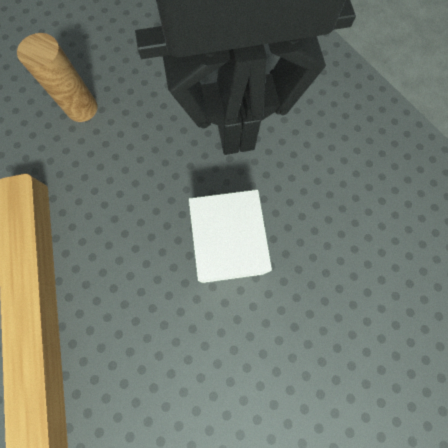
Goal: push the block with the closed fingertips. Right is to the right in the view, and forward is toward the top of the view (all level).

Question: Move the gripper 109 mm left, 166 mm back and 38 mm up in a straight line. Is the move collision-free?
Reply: No
